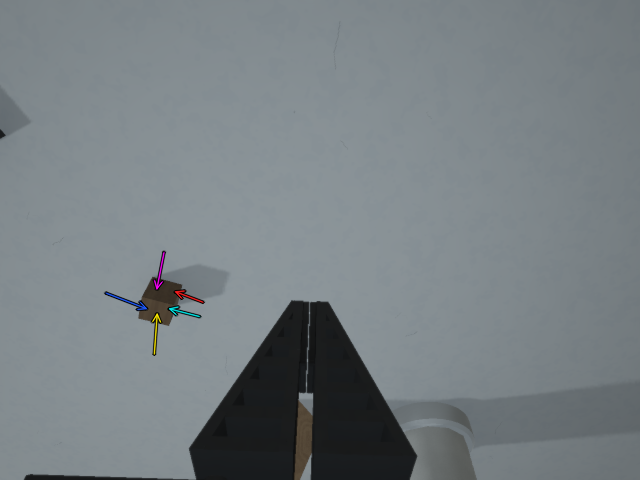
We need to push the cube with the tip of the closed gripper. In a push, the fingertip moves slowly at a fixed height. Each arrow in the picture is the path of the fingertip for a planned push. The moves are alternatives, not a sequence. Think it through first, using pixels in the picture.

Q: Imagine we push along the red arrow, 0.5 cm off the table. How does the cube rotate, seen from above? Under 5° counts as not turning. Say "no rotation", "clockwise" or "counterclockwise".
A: Center of mass: (160, 301)
Path: (203, 302) to (175, 291)
Looking along the push, its line passes 0.8 cm right of the center of mass.
Pushing on the right turns it counterclockwise.
Answer: counterclockwise

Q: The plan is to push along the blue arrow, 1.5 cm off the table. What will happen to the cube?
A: Center of mass: (160, 301)
Path: (105, 293) to (146, 308)
Looking along the push, its line passes 0.8 cm right of the center of mass.
Pushing on the right turns it counterclockwise.
Answer: It slides, and turns counterclockwise by about 20° (seen from above).
